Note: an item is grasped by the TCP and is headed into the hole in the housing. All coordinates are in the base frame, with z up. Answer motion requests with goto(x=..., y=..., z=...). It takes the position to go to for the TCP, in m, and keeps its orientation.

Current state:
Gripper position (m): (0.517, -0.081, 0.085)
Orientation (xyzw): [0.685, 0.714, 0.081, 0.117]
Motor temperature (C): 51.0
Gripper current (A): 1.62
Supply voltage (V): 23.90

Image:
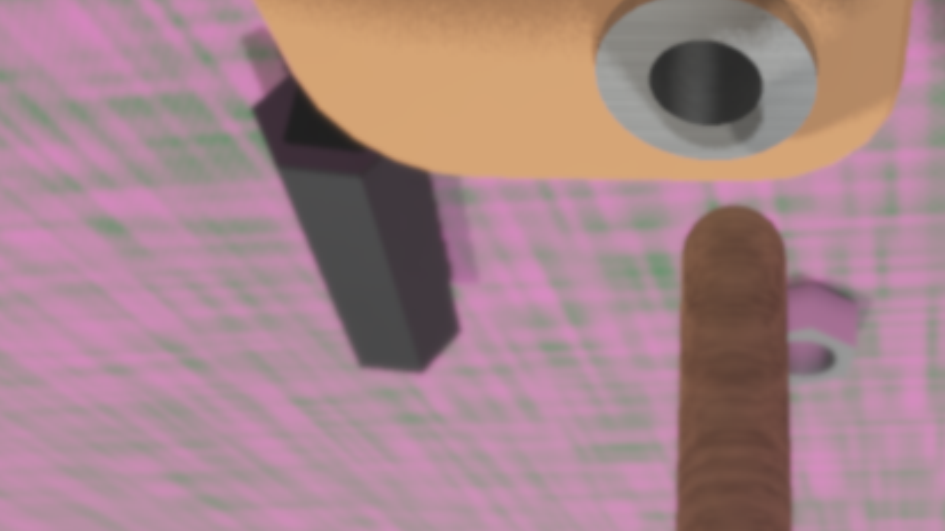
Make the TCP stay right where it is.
goto(x=0.517, y=-0.081, z=0.085)
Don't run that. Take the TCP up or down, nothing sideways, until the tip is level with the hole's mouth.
goto(x=0.517, y=-0.081, z=0.078)
